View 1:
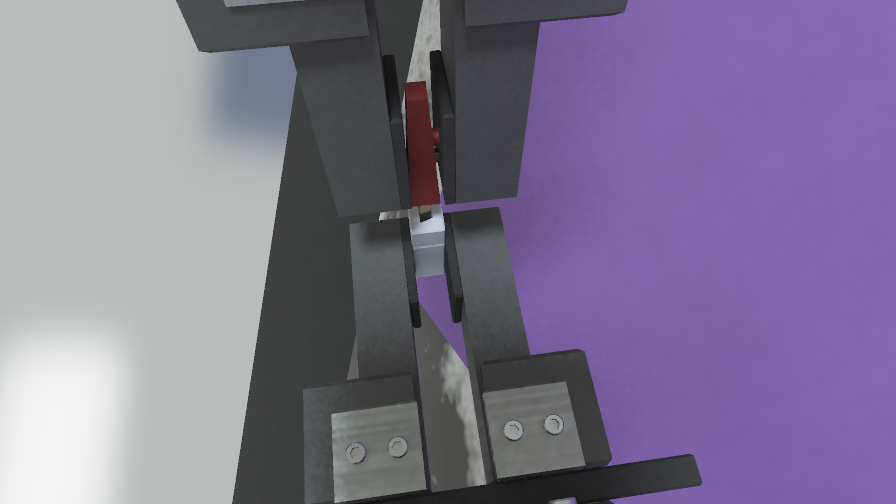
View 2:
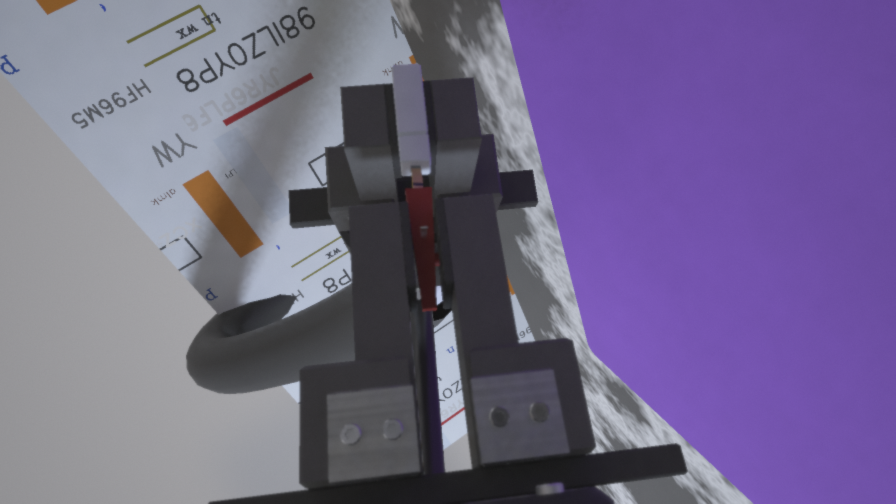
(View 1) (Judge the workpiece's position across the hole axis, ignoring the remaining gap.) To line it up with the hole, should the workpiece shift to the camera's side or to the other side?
the camera's side
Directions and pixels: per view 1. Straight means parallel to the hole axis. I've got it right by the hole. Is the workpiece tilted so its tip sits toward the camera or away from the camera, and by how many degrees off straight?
Tip toward the camera, 1.8°
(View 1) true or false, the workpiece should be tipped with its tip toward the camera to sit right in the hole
false
